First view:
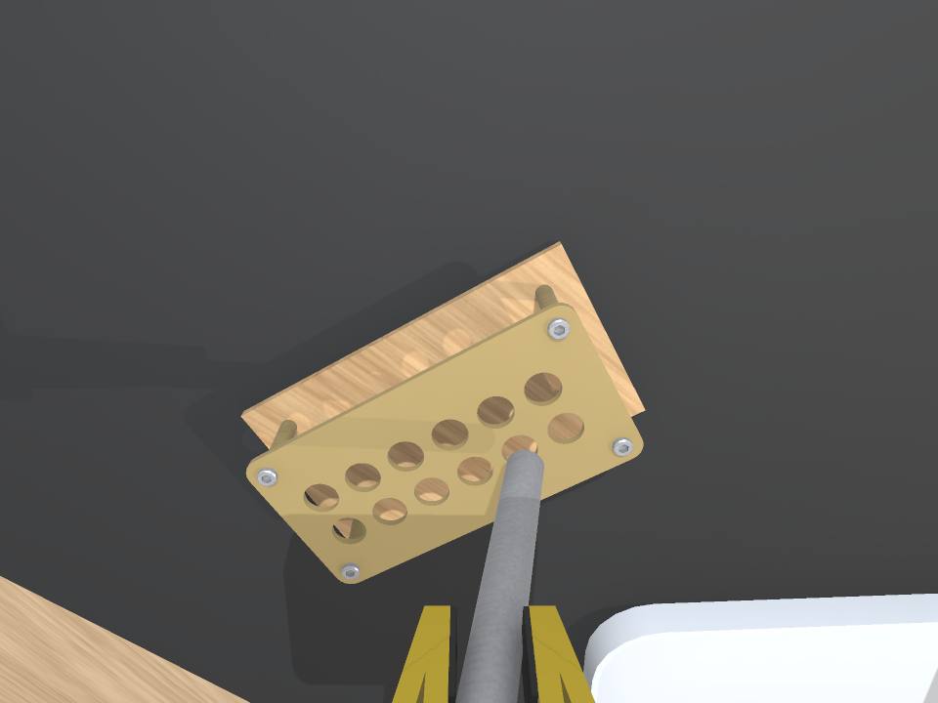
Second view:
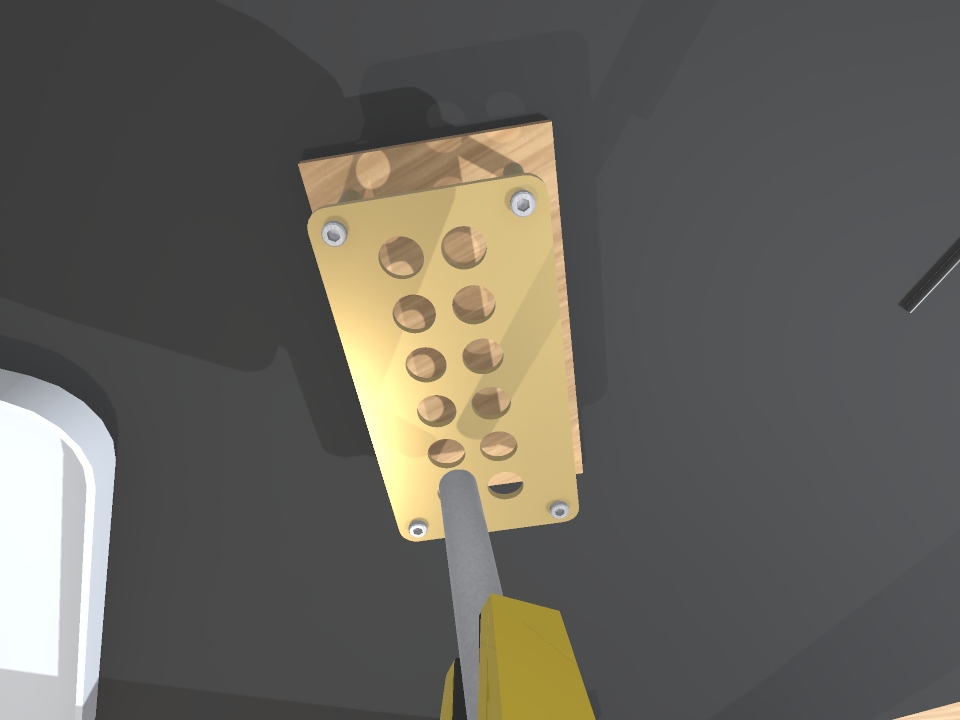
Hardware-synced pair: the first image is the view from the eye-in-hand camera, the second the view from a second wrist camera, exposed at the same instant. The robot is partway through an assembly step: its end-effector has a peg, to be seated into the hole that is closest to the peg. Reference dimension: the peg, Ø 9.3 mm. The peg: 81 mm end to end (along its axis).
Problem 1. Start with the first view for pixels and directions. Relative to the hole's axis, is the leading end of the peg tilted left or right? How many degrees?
Right, 12°
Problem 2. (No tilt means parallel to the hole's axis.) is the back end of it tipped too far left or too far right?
left
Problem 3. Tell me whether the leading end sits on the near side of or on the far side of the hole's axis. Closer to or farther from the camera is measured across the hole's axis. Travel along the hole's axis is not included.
Near side
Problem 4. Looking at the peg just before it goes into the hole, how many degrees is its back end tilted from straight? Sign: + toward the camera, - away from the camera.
+4°
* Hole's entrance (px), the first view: [519, 450]
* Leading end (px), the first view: [525, 465]
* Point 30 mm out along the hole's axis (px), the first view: [534, 528]
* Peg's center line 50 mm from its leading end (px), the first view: [498, 630]
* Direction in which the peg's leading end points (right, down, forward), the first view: [0.18, -0.41, 0.90]
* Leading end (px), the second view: [457, 486]
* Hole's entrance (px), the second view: [446, 453]
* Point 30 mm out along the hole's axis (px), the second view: [444, 542]
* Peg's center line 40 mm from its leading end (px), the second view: [478, 599]
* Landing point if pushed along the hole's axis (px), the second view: [457, 457]
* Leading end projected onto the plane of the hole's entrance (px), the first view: [520, 440]
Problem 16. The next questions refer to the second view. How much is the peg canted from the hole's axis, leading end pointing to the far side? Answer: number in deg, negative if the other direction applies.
11
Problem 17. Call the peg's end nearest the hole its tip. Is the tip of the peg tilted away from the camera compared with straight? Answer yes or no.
yes
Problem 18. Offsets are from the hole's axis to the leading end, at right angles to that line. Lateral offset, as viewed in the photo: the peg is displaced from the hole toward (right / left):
Right
